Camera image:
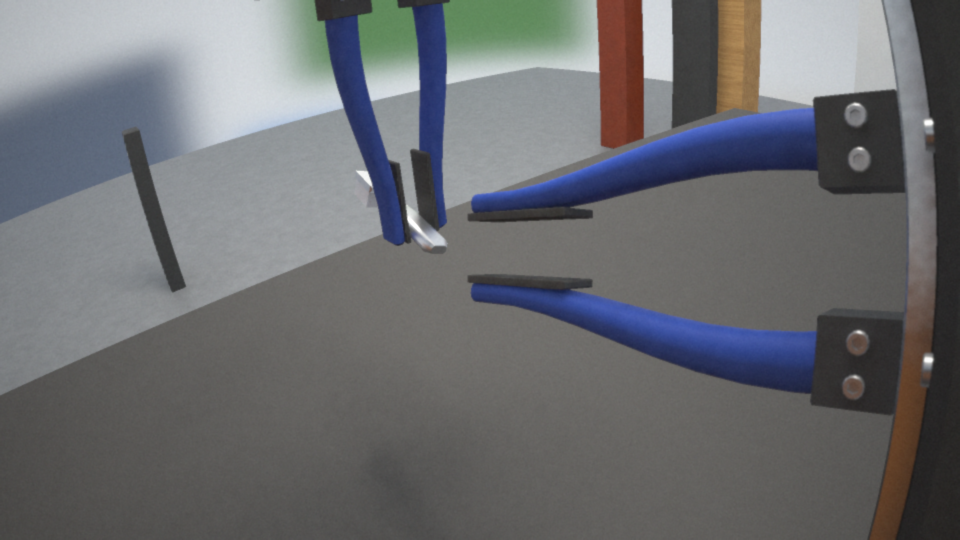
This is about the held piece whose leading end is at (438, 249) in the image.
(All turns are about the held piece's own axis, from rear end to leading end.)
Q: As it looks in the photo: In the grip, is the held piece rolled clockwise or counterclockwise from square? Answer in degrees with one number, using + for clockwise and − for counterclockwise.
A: 18
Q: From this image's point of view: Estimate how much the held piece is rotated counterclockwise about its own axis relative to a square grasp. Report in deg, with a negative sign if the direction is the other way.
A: -18
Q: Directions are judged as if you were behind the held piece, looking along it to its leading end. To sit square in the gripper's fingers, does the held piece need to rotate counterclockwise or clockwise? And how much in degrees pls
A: 18 degrees clockwise
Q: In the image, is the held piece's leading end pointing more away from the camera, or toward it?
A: Toward
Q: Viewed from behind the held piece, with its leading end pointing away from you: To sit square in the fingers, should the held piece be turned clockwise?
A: Yes
